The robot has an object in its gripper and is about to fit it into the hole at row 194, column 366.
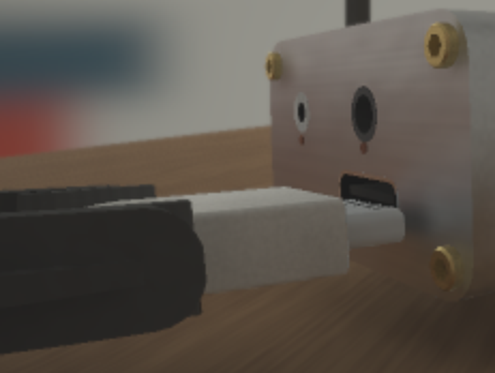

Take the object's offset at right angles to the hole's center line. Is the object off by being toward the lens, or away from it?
Toward the lens, 6.1 mm.
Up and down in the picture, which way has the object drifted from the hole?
Down
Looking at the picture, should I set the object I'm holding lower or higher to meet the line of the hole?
higher
